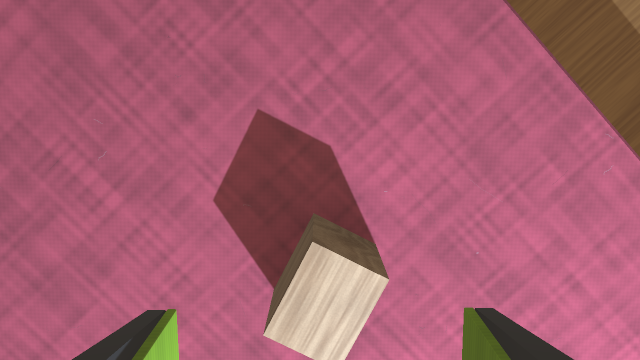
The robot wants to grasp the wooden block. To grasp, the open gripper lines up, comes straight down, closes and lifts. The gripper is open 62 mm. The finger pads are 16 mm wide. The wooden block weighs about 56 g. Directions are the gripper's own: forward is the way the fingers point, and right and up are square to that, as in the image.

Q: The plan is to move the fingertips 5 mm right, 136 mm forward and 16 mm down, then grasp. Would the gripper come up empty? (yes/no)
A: no
